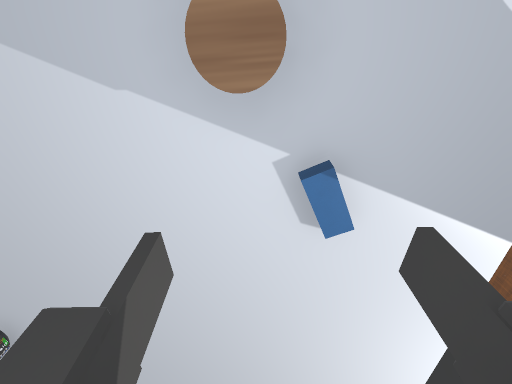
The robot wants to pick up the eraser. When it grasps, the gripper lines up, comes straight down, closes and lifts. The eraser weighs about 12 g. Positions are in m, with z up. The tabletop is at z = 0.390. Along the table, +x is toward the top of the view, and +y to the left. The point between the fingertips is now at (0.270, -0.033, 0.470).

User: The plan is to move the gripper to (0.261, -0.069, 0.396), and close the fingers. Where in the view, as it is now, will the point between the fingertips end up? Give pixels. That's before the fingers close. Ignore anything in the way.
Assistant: (325, 182)

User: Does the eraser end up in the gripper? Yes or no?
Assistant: Yes

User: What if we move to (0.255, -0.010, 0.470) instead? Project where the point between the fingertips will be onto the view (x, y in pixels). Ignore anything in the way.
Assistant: (229, 277)

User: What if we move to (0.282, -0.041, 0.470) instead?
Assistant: (310, 229)

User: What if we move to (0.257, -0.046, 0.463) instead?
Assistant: (309, 263)

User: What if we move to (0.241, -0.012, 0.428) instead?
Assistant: (241, 236)

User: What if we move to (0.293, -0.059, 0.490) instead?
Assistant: (393, 245)

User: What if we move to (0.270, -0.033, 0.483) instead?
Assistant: (290, 279)

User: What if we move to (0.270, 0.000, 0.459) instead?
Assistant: (206, 234)
